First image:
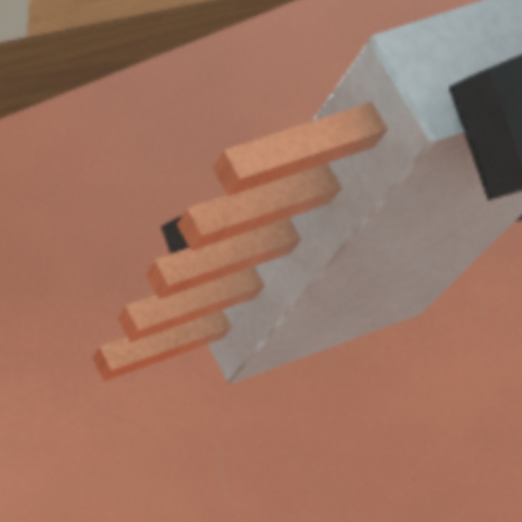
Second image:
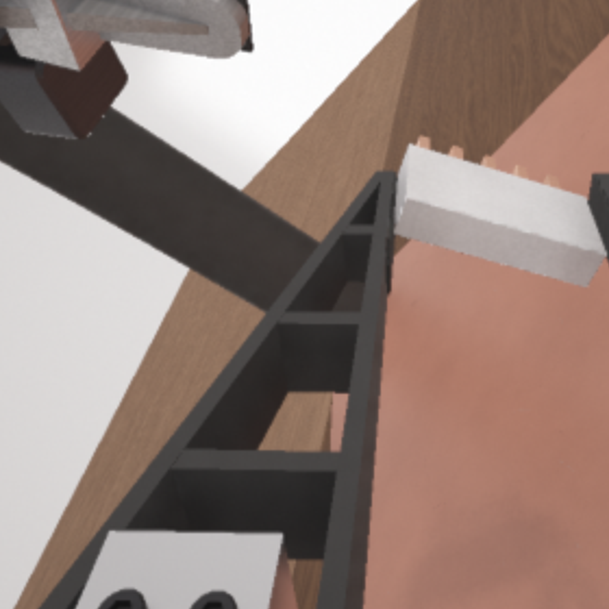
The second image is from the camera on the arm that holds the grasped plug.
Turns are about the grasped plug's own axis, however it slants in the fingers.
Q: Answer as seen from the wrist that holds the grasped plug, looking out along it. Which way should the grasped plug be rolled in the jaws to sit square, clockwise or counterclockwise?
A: Counterclockwise
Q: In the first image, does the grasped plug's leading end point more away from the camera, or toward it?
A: Toward
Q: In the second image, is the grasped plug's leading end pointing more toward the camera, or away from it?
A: Away
